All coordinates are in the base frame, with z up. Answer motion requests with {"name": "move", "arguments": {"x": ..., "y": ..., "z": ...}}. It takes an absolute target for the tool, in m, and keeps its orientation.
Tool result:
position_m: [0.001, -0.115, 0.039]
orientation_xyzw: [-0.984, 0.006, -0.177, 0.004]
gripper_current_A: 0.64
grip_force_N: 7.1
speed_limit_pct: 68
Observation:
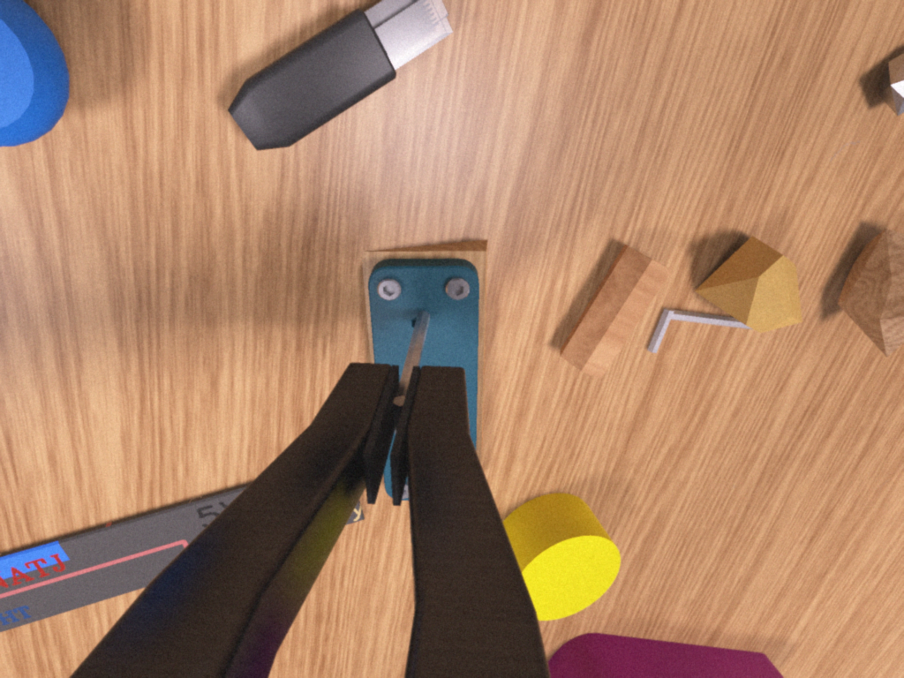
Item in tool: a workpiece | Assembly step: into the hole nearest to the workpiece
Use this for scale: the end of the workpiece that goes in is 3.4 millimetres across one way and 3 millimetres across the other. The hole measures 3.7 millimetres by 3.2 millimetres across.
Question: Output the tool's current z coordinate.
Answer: 0.039 m
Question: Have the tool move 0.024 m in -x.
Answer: {"name": "move", "arguments": {"x": -0.023, "y": -0.115, "z": 0.039}}
